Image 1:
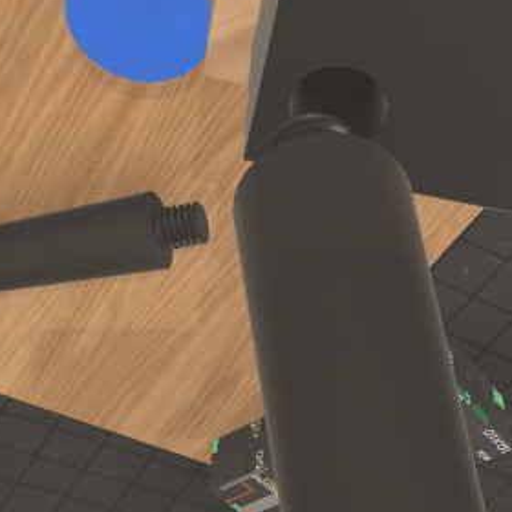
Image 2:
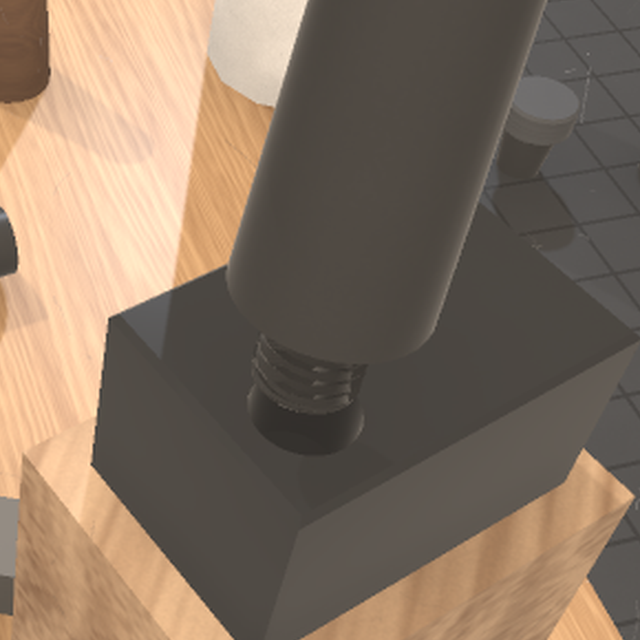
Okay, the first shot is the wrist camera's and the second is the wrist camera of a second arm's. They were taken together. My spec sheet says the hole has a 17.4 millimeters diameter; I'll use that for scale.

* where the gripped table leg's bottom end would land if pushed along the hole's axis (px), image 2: [289, 428]
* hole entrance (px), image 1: [338, 109]
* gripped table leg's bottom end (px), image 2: [303, 377]
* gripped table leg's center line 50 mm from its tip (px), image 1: [353, 358]

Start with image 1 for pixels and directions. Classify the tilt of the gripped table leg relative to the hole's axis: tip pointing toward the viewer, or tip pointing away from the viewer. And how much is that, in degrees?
away, 1 degree
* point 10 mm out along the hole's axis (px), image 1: [339, 142]
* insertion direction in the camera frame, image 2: [-0.04, 0.65, 0.76]
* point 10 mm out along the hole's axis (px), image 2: [318, 366]

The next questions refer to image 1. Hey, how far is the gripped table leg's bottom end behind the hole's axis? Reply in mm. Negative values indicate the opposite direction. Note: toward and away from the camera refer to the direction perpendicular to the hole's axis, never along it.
+0.4
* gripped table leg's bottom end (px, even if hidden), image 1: [312, 150]
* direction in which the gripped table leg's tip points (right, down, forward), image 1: [-0.19, -0.70, 0.69]
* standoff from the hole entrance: 11.6 mm
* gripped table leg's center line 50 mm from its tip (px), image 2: [401, 74]
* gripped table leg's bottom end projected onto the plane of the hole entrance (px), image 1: [312, 110]
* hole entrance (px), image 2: [305, 409]

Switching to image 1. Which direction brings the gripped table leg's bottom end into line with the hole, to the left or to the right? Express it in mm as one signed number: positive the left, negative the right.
-4.6

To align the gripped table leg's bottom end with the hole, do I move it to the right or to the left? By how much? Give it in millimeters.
right, 4.6 mm
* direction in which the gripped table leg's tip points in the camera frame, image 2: [-0.10, 0.72, 0.69]

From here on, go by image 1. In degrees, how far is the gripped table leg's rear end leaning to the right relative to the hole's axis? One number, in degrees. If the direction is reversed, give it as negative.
+7

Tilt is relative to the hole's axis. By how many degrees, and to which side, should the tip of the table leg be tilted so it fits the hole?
7° to the right
